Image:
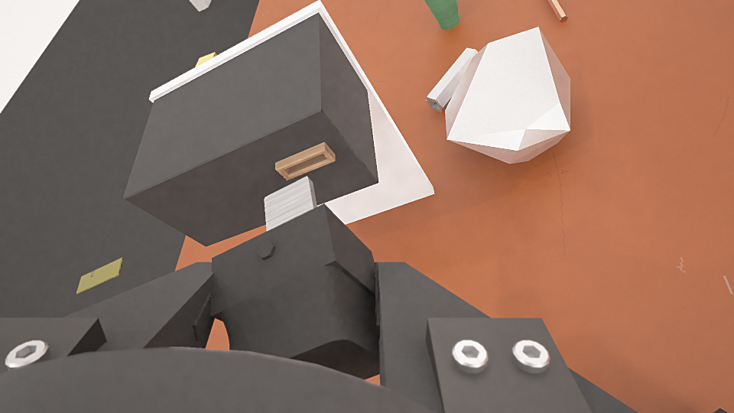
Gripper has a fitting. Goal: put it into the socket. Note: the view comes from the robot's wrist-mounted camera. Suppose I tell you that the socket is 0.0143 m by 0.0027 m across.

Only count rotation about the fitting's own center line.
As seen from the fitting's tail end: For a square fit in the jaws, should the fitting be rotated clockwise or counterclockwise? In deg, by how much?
Clockwise, 25°
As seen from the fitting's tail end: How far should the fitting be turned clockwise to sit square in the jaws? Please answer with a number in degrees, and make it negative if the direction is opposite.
25
